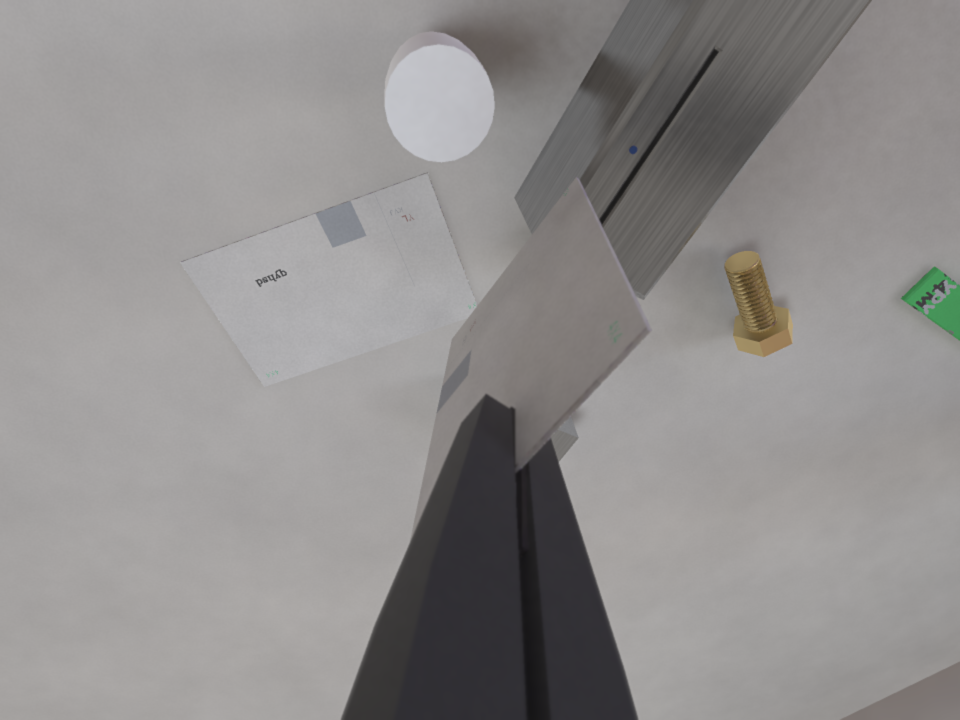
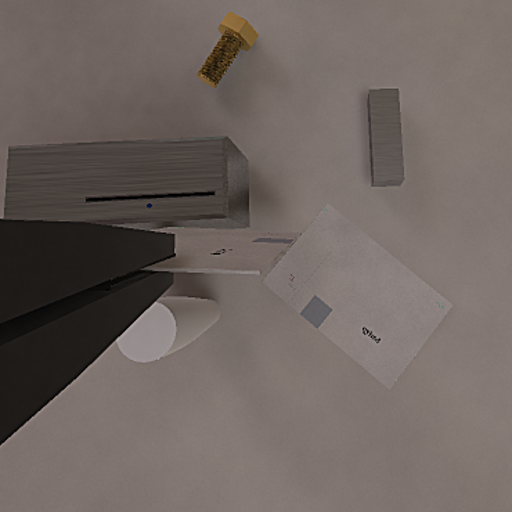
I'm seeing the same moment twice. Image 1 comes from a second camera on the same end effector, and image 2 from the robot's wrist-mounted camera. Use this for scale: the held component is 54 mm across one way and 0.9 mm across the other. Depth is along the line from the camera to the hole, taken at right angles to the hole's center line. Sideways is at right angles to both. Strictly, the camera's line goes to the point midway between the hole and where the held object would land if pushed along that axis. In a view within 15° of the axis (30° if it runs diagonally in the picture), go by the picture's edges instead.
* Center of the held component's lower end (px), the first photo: x=511, y=264

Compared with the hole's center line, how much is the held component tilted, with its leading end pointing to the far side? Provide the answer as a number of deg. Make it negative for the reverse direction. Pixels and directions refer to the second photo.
4

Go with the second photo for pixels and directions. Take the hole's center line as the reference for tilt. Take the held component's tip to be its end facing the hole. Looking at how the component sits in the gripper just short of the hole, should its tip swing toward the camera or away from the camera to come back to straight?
Its tip should swing 4° toward the camera.

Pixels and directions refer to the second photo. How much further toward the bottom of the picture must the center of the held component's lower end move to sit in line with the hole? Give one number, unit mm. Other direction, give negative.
0

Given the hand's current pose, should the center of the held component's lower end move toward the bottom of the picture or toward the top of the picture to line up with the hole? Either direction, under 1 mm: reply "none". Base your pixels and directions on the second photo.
none
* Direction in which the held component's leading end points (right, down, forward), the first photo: [0.05, -0.47, 0.88]
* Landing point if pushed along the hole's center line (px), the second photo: x=240, y=231
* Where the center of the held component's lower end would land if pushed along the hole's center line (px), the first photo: x=507, y=255
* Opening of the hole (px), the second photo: x=149, y=196
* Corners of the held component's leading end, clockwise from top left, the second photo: x=174, y=226, x=298, y=232, x=298, y=234, x=173, y=228
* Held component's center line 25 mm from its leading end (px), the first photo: x=510, y=301

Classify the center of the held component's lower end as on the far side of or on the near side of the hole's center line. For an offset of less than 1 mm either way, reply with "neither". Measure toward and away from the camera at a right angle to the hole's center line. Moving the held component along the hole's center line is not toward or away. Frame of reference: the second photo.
Near side

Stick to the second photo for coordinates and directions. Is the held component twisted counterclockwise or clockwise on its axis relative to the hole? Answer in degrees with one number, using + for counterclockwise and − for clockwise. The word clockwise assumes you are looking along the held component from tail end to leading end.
-6

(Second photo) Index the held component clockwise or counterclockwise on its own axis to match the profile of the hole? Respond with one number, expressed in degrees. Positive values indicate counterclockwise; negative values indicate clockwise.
6
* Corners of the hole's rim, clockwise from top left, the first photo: x=713, y=52, x=717, y=55, x=588, y=247, x=583, y=244
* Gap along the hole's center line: 6 mm
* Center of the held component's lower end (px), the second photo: x=236, y=230
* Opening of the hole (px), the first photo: x=645, y=157
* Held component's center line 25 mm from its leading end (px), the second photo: x=218, y=236
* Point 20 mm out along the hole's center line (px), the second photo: x=125, y=186
